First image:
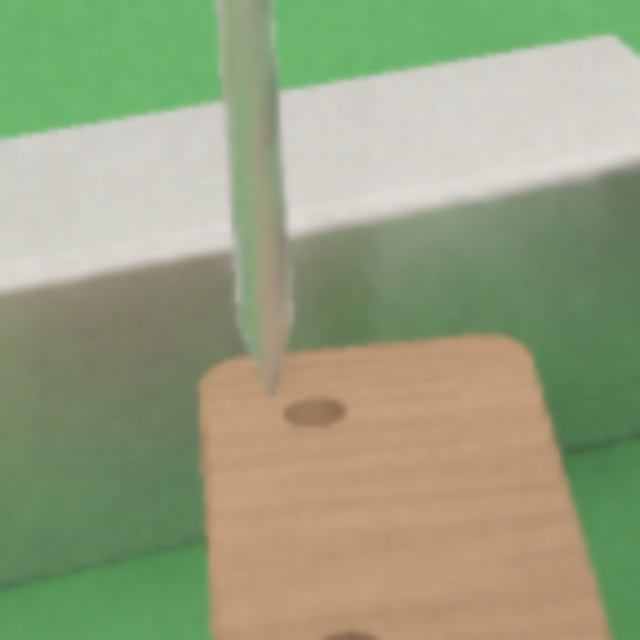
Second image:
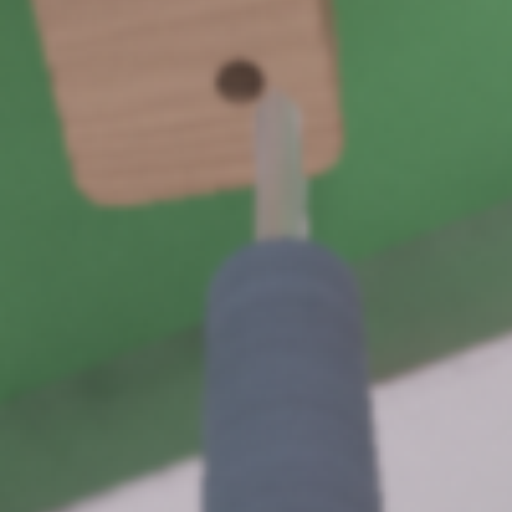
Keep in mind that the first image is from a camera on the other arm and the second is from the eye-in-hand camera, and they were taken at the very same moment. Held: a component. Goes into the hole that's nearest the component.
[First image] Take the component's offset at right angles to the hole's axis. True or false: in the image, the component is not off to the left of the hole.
False

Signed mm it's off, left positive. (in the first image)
3 mm

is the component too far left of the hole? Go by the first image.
yes
